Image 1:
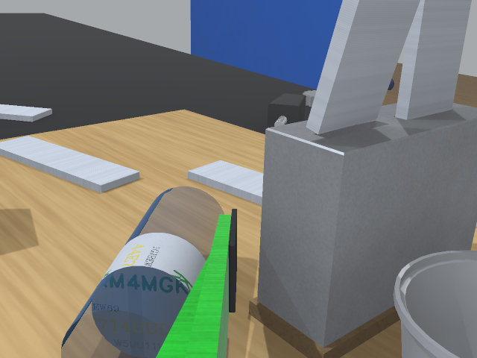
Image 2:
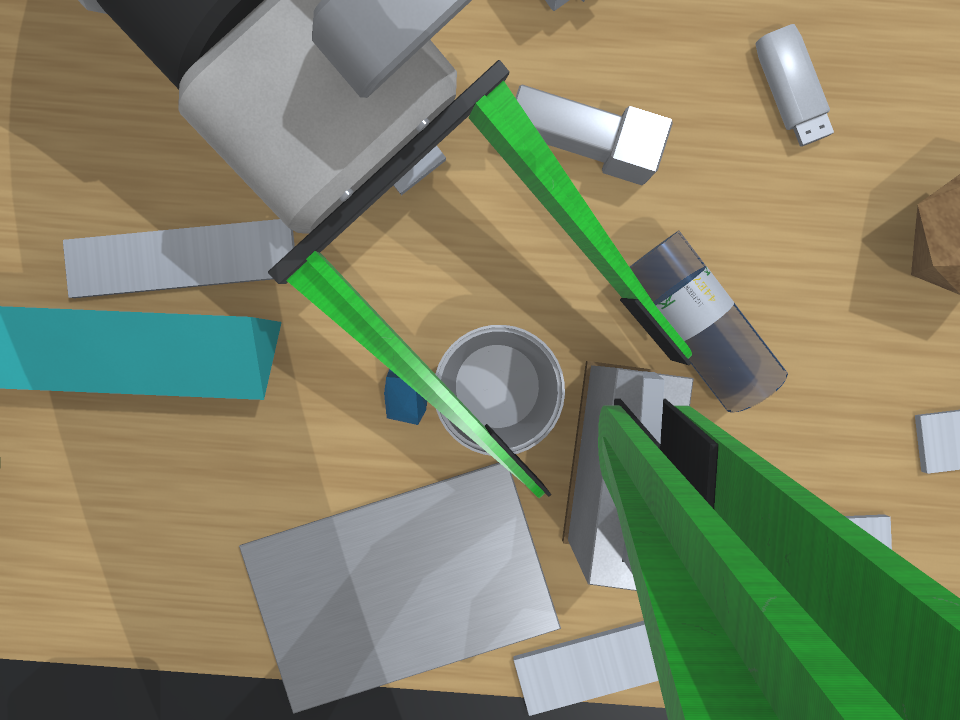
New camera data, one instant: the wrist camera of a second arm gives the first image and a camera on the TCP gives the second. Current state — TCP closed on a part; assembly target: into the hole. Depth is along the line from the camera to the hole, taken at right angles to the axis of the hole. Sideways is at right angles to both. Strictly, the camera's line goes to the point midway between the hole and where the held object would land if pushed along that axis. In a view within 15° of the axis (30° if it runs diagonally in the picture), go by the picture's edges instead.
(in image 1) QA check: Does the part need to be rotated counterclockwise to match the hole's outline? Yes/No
No
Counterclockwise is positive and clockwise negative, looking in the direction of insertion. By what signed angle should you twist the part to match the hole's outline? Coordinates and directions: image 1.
-4°
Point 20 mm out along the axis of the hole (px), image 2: [663, 434]
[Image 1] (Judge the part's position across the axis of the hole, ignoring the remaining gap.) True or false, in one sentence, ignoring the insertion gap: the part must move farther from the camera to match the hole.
True, it must move farther from the camera.
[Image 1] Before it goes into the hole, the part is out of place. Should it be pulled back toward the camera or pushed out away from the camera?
Pushed out
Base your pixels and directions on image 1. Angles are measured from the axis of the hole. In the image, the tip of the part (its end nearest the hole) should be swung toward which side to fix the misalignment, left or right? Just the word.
right
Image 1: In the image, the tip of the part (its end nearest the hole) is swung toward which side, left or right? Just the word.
left
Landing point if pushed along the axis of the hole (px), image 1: [341, 134]
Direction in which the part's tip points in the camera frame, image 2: [0.24, 0.00, 0.97]
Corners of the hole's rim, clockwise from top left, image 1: [313, 134], [375, 120], [389, 124], [327, 138]
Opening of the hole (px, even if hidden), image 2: [646, 427]
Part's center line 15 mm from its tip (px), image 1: [361, 67]
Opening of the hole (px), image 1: [353, 128]
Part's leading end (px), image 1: [342, 123]
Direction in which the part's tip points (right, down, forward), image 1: [-0.19, 0.84, 0.51]
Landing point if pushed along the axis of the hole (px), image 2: [644, 407]
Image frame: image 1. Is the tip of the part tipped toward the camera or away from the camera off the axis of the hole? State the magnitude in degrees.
Away, 8°
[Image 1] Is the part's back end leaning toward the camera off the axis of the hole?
Yes
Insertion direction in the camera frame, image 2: [0.00, -0.01, 1.00]
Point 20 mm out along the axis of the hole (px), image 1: [361, 52]
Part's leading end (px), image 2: [646, 408]
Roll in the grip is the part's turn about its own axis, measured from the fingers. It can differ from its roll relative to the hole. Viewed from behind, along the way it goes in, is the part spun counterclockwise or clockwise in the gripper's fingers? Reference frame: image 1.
clockwise
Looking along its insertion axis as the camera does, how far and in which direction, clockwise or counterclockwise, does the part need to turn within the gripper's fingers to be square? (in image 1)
It needs to turn 4° counterclockwise in the fingers.
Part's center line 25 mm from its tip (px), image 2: [647, 414]
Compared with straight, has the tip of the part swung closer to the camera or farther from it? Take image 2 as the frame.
farther
